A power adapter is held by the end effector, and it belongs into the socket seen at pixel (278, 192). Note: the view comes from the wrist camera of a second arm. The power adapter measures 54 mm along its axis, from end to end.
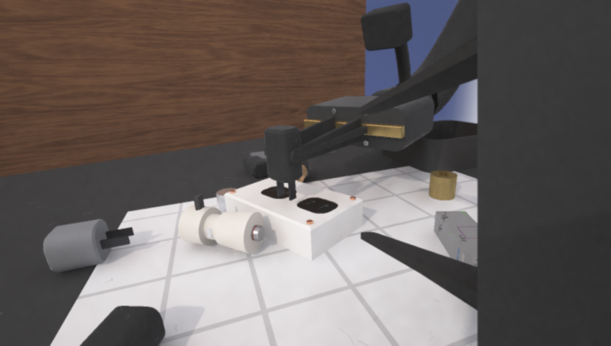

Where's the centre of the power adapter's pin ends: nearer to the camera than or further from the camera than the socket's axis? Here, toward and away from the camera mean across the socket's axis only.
nearer
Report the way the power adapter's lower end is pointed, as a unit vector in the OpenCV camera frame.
[0.05, 0.95, 0.31]
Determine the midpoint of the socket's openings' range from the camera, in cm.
24.5 cm
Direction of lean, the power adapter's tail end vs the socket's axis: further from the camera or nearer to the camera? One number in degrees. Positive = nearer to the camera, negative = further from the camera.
0
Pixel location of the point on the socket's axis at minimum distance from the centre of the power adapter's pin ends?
(278, 187)
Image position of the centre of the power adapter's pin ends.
(286, 197)
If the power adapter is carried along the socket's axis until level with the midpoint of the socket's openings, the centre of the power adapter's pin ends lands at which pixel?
(287, 202)
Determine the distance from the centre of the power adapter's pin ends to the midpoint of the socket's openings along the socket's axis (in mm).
3.9
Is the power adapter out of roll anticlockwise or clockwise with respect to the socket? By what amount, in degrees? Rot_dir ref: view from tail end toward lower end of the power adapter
1 deg anticlockwise
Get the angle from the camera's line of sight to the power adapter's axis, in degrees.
67
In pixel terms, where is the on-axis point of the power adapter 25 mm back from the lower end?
(284, 166)
